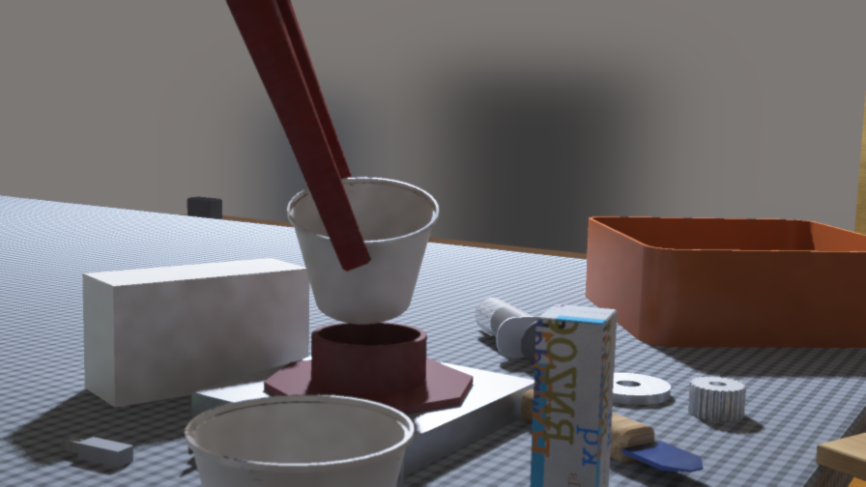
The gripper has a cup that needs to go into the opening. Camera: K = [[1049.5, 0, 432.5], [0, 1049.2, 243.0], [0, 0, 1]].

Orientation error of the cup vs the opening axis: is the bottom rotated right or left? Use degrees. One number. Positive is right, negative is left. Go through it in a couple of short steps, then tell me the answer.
Bottom at (363, 299)
30 mm back along its center line: (363, 241)
If it were straight, that would be at (364, 235)
The difference has a component of 1.0 px left
At about 2.19 px/mm, that's 1.0 / 2.19 = 0.5 mm
Its back end leans asin(0.5 / 30) = 1° that way, so its bottom points right
Answer: 1
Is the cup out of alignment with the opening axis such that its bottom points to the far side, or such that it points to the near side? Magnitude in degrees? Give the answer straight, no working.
Far side, 19 degrees
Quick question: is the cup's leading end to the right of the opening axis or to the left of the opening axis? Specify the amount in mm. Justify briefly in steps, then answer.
Bottom at (363, 299), opening at (369, 333)
Gap along the axis ≈ 12.6 mm
Pushed straight in, it lands at (363, 325)
Its miss has a component of 6.5 px left
Scale that way ≈ 2.18 px/mm
Offset = 6.5 / 2.18 = 3.0 mm
Answer: Left, 3.0 mm
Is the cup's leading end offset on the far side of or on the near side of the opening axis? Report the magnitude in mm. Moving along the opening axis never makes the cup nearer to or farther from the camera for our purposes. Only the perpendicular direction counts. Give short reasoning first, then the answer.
Bottom at (363, 299), opening at (369, 333)
Gap along the axis ≈ 12.6 mm
Pushed straight in, it lands at (363, 325)
Its miss has a component of 7.5 px to the far side
Scale that way ≈ 0.48 px/mm
Offset = 7.5 / 0.48 = 15.6 mm
Answer: Far side, 15.6 mm
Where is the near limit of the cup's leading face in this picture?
(363, 324)
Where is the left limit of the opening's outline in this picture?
(317, 332)
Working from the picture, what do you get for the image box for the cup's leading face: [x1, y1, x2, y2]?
[315, 276, 410, 324]
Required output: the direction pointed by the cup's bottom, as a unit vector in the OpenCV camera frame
[-0.03, 0.89, 0.46]
